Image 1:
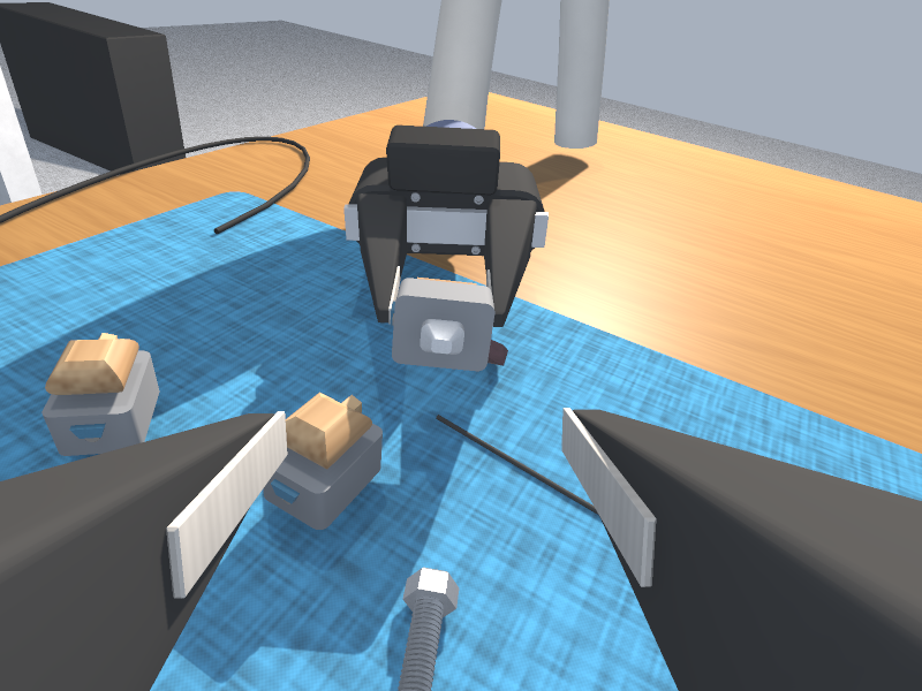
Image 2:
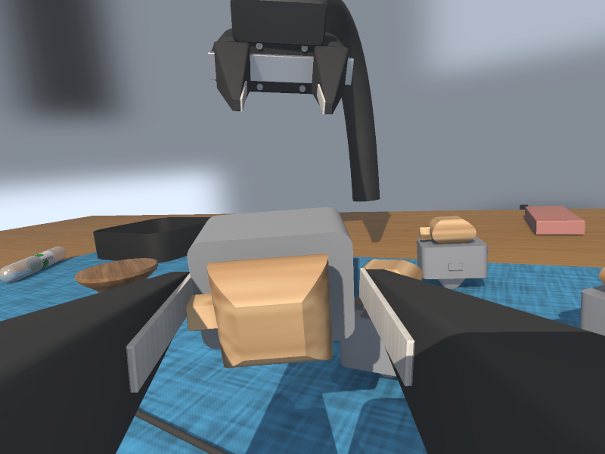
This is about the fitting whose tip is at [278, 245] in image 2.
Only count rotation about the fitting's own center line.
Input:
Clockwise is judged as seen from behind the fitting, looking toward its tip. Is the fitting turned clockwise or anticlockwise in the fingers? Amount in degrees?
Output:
4° anticlockwise

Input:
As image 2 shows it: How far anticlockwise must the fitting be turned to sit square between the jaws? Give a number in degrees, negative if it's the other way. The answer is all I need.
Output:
-4

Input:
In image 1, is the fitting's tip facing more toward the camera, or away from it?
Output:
toward

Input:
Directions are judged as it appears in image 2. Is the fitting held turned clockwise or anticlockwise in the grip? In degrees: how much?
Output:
4° anticlockwise
